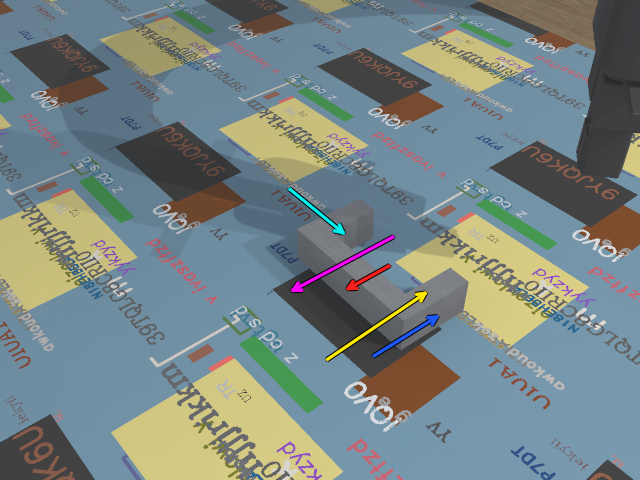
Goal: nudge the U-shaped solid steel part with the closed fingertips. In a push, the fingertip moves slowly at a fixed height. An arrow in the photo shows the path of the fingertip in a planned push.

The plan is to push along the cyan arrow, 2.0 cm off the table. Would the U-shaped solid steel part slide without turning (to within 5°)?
Yes.

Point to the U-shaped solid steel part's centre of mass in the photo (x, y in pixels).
[369, 274]
